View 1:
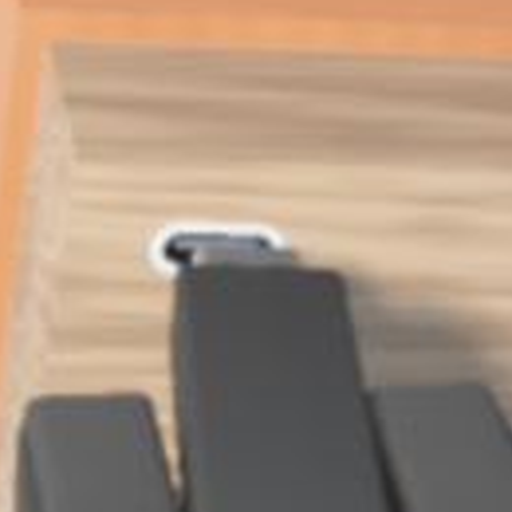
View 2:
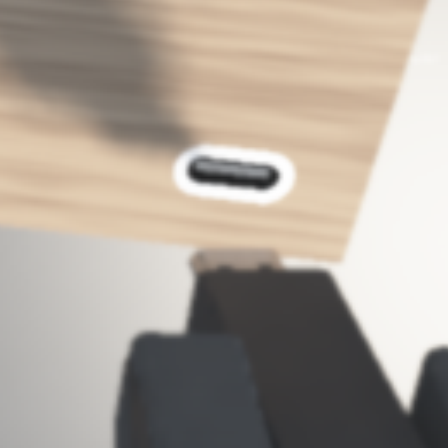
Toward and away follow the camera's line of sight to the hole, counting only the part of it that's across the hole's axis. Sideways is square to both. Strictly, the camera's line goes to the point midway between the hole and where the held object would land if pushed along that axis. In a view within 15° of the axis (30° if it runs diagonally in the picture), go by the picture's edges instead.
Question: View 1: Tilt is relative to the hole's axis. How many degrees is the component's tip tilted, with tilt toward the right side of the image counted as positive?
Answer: 6°
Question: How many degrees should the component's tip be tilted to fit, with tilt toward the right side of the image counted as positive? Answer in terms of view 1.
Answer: -6°
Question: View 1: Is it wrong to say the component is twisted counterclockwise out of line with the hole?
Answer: No
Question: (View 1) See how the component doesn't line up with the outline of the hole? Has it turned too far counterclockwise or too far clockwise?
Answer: counterclockwise
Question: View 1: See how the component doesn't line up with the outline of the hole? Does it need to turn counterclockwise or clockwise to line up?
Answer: clockwise
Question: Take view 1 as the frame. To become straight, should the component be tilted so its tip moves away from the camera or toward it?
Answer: It should be tilted so its tip moves toward the camera.
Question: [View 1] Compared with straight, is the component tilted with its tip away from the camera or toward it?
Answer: It's tilted with its tip away from the camera.
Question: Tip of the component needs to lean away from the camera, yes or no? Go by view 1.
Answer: No
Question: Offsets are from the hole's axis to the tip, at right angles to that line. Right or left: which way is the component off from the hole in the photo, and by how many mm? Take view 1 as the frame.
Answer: Right, 2 mm
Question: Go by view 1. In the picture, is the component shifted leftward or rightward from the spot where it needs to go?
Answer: It's shifted rightward.
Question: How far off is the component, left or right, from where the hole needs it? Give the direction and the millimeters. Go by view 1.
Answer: 2 mm right
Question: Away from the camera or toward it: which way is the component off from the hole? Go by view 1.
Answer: toward
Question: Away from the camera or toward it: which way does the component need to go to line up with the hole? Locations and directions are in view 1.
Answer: away
